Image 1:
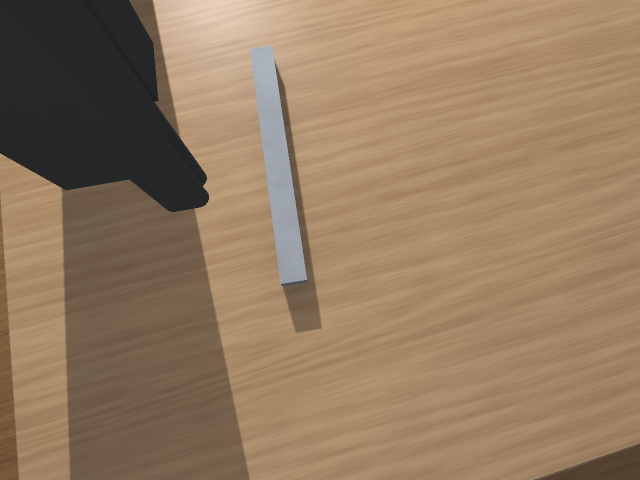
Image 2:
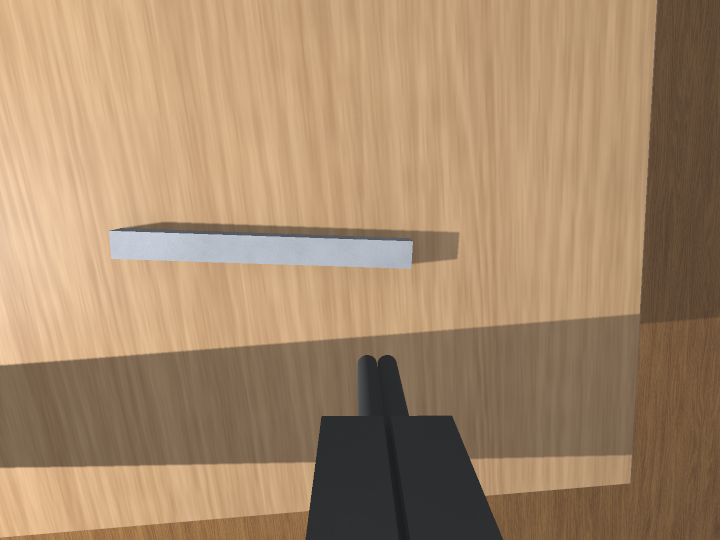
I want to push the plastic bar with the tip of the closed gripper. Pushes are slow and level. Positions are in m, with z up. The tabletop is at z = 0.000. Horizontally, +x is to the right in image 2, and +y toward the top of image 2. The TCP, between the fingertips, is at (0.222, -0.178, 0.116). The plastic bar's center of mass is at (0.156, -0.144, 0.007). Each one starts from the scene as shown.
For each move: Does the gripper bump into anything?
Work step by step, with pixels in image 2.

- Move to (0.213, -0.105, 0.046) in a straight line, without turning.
Path of the gripper's tip: (376, 372) to (353, 188)
Height above the table: 0.116 m to 0.046 m
Nothing is in the way.
Answer: No

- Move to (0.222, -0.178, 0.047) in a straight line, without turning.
Path of the gripper's tip: (376, 372) to (370, 318)
Height above the table: 0.116 m to 0.047 m
Nothing is in the way.
Answer: No
